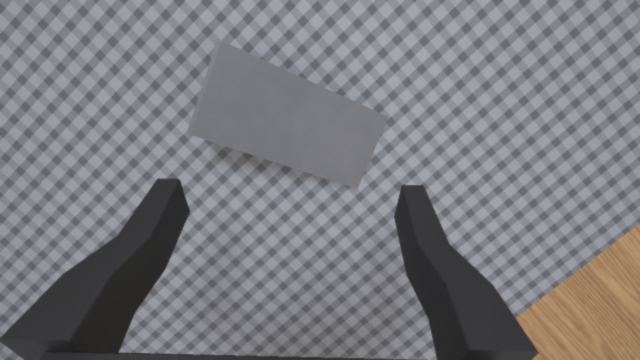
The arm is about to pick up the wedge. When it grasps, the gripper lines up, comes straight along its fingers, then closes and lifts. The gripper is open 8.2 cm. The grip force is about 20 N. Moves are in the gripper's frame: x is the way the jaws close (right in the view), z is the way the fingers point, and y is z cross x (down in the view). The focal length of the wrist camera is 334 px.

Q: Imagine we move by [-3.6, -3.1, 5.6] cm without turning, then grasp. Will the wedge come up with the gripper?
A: No

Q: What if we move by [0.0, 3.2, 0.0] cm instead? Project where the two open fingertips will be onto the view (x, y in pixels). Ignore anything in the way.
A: [202, 247] and [385, 252]

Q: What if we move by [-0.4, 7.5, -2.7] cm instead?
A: [196, 352] and [371, 356]
